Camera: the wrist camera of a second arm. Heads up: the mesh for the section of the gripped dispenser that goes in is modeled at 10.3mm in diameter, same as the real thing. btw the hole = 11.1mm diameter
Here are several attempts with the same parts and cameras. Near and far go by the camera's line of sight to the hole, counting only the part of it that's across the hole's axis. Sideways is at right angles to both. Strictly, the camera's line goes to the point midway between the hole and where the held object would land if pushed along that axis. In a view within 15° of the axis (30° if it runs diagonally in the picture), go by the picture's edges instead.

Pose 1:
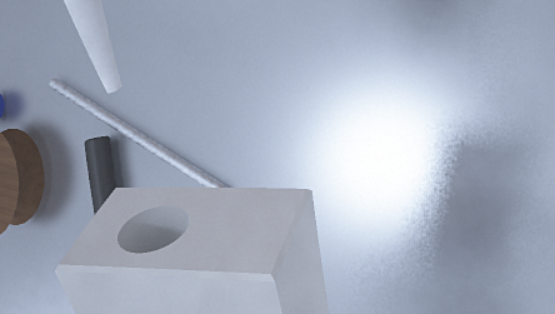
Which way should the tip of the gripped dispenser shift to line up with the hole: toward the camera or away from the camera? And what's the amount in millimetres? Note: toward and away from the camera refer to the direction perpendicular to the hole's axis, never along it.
Toward, 0.1 mm
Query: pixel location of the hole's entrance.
(153, 228)
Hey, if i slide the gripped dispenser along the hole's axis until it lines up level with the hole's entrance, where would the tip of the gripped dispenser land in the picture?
(153, 227)

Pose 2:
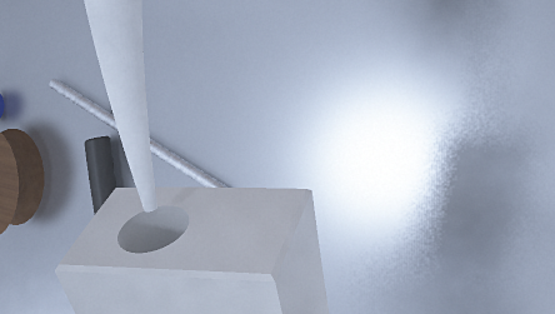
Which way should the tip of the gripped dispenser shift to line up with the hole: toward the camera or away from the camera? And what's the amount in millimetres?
Toward, 1.7 mm
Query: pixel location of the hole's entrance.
(153, 228)
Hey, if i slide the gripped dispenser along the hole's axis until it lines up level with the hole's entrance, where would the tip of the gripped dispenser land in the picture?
(154, 220)

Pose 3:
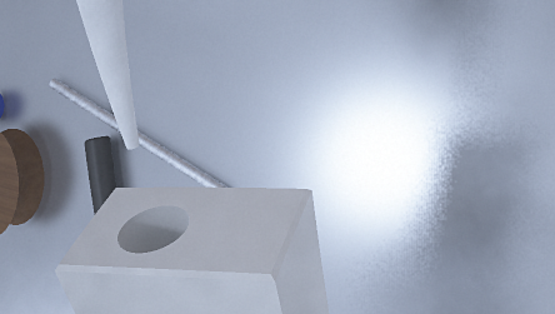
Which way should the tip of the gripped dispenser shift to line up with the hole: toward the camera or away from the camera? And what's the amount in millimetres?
Toward, 9.9 mm
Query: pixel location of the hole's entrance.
(153, 228)
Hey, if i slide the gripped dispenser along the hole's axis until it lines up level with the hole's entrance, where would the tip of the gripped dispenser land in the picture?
(146, 194)

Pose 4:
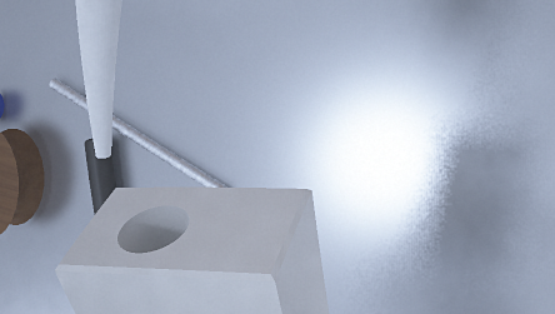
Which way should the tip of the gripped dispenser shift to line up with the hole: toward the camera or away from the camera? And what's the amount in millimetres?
Away, 2.5 mm
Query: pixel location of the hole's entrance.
(153, 228)
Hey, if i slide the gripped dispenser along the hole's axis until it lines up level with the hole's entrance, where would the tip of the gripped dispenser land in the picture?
(133, 246)

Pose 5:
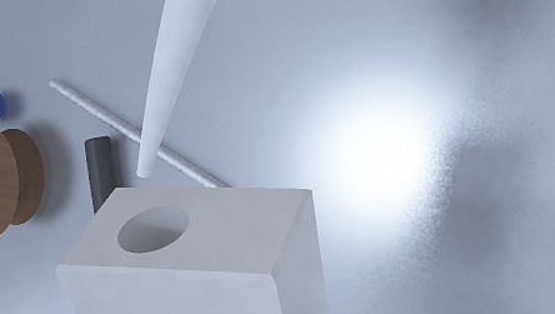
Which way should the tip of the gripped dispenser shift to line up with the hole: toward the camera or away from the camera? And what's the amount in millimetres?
Toward, 5.4 mm
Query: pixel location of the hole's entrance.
(153, 228)
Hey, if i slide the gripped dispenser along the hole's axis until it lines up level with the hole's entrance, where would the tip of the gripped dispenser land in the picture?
(153, 207)

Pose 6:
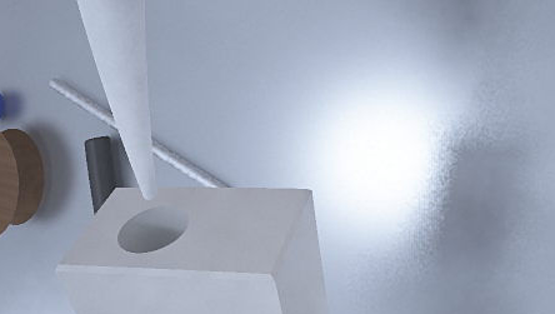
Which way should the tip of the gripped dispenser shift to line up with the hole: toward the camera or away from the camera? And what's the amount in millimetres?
Toward, 2.4 mm
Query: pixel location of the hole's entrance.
(153, 228)
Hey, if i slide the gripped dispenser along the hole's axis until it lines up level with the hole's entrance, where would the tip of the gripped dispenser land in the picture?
(157, 217)

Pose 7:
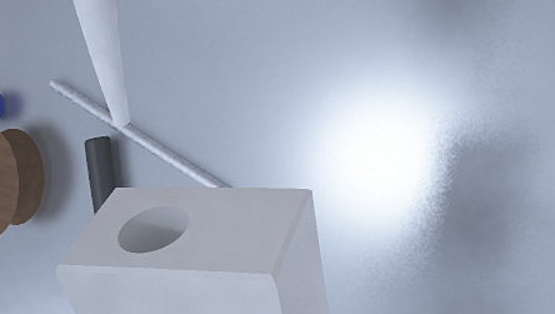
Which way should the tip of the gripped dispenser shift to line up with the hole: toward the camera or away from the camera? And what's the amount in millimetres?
0.0 mm
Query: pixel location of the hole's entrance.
(153, 228)
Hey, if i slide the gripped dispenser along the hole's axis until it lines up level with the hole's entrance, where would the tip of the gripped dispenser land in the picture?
(153, 228)

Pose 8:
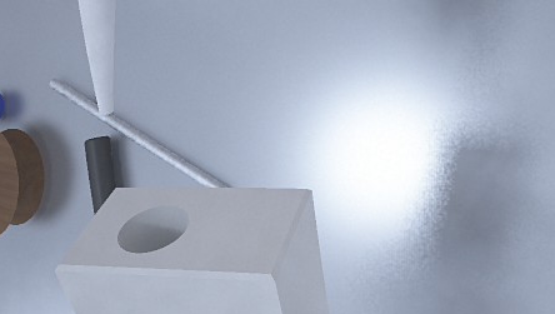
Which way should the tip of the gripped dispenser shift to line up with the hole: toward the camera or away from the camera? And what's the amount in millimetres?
Toward, 6.7 mm
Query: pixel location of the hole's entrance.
(153, 228)
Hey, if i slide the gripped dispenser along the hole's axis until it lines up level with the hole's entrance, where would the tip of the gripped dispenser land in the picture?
(135, 209)
